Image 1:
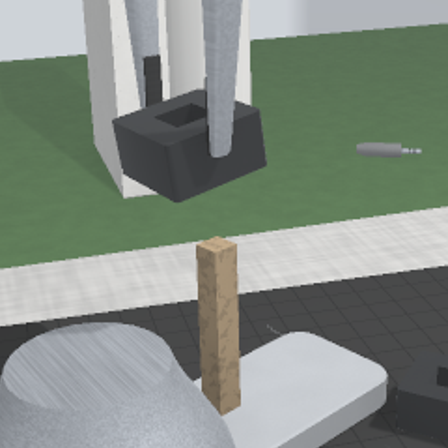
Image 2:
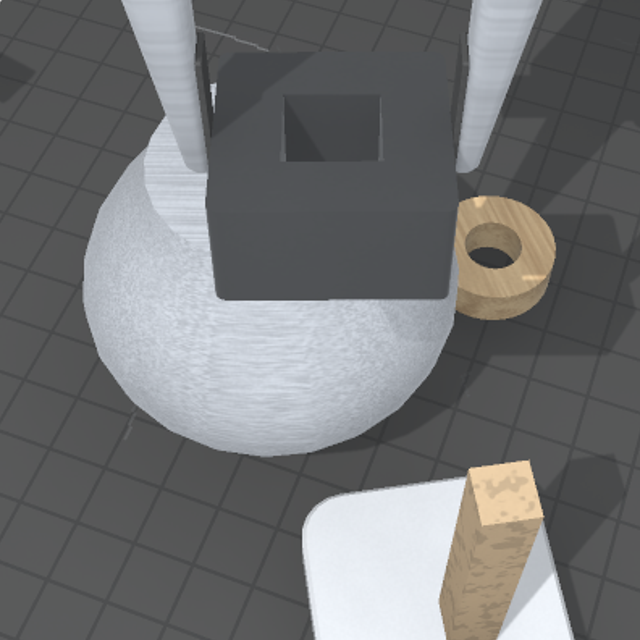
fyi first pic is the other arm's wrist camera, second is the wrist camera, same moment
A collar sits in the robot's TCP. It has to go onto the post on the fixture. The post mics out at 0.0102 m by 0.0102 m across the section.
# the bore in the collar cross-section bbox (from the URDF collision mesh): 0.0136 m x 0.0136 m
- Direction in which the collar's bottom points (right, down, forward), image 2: [0.00, 0.64, 0.77]
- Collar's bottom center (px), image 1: (193,169)
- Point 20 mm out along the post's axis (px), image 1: (214,190)
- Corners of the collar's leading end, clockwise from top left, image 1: (120,173), (208,139), (269,165), (176,204)

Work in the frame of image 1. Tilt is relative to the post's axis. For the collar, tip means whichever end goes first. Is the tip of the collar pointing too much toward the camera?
No

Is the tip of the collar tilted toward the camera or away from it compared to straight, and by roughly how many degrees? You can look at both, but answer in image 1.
Away from the camera, 4.4°

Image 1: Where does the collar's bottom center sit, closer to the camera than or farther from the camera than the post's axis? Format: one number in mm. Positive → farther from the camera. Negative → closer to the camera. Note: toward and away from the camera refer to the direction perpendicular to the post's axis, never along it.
-37.7
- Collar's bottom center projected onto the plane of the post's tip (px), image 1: (199,293)
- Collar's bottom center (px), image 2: (332,217)

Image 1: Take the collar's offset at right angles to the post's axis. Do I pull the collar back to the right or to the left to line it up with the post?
right

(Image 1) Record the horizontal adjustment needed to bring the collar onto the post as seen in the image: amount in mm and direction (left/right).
6.3 mm right
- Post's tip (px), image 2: (505,492)
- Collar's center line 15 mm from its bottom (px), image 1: (185,122)

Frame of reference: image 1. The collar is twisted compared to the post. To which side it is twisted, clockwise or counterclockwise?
Clockwise

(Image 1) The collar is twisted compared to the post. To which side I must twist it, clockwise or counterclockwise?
Counterclockwise
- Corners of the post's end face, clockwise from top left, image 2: (468,468), (528,460), (543,517), (481,525)

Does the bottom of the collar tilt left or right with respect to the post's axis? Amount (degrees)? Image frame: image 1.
Right, 6.6°
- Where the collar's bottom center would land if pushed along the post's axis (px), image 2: (332,357)
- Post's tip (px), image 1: (216,244)
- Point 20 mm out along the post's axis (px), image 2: (522,438)
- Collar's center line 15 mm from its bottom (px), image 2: (332,140)

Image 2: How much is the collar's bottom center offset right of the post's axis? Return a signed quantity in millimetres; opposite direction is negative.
-32.0

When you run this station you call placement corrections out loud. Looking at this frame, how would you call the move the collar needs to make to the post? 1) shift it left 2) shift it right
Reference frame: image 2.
2
